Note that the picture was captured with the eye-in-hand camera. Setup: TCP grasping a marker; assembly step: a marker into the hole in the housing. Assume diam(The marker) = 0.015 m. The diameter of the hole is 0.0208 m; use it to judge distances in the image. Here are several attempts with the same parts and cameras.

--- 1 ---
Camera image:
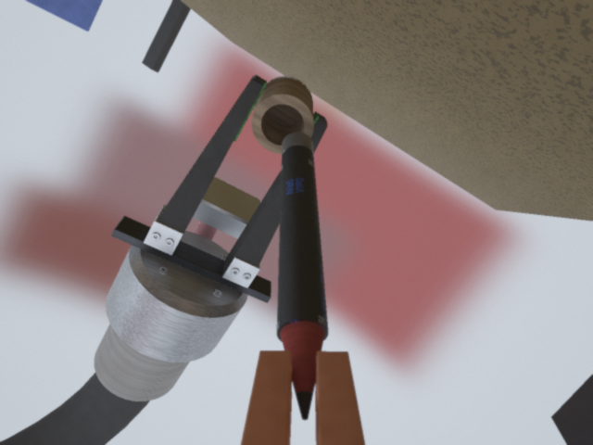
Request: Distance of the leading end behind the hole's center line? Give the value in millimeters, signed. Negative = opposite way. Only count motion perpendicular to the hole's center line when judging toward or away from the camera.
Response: 7.7

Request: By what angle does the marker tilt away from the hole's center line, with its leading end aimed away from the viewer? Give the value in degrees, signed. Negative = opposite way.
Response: -7

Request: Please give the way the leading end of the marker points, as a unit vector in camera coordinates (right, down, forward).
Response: [-0.02, -0.67, 0.74]

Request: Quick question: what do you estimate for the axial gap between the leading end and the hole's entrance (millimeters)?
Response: 2.8

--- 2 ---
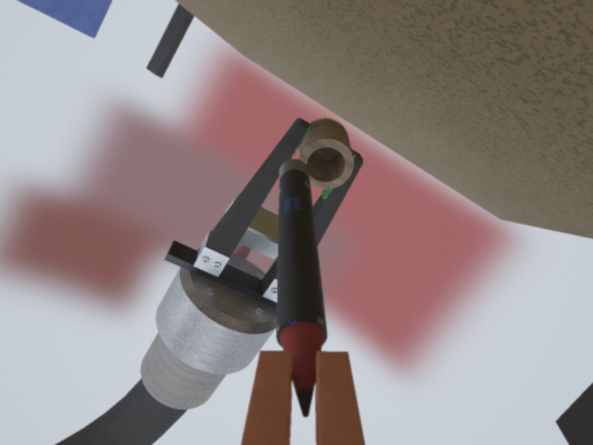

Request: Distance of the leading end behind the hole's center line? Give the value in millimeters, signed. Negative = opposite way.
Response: -2.8

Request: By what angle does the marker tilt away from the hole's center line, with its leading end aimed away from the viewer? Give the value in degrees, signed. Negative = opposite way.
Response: 0

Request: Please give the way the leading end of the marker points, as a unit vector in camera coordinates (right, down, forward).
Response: [-0.04, -0.57, 0.82]

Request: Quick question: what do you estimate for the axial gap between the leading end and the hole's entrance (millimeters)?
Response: 12.2
